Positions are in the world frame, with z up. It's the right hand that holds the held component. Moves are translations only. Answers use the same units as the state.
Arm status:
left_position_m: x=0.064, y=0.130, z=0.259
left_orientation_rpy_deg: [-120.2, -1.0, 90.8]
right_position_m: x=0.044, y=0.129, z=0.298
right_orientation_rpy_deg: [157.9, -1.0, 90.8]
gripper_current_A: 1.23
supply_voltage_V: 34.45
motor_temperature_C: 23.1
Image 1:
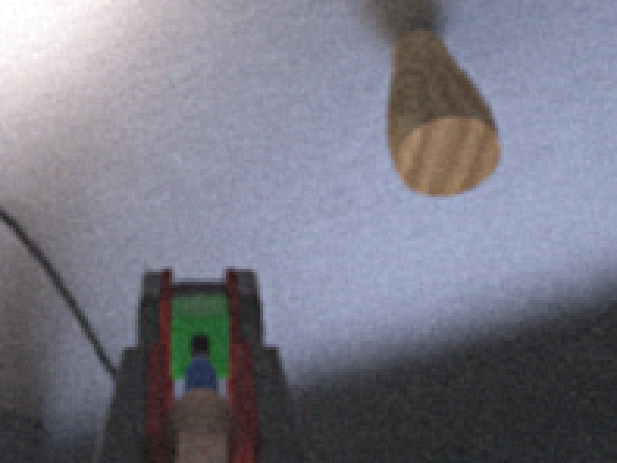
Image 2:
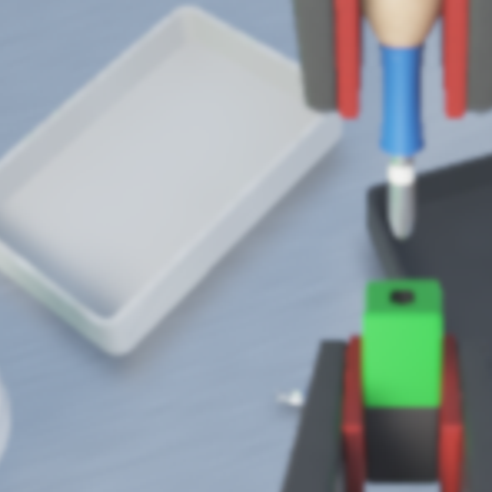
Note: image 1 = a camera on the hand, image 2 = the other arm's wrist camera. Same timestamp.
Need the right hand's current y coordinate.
0.129
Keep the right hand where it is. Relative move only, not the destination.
x=0.000, y=0.000, z=0.000
